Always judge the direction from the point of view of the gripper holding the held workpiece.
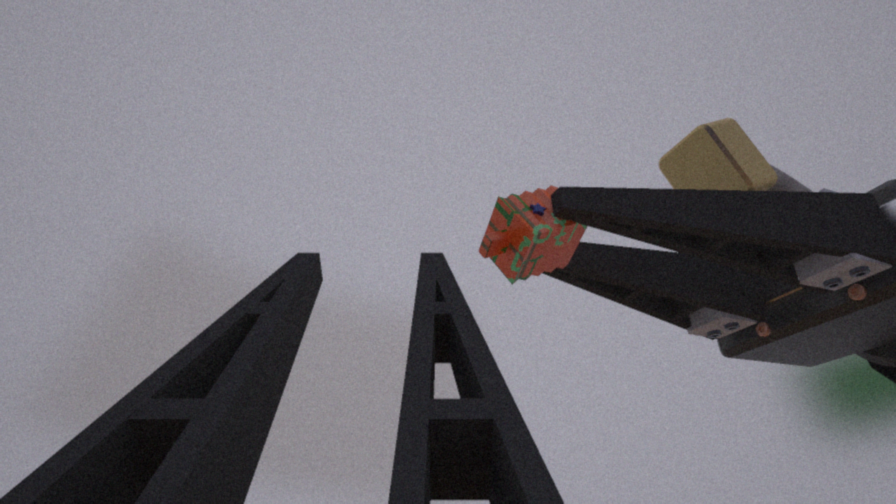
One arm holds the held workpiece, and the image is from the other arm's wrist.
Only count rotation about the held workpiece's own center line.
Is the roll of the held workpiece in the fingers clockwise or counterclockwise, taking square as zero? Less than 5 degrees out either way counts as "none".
Clockwise
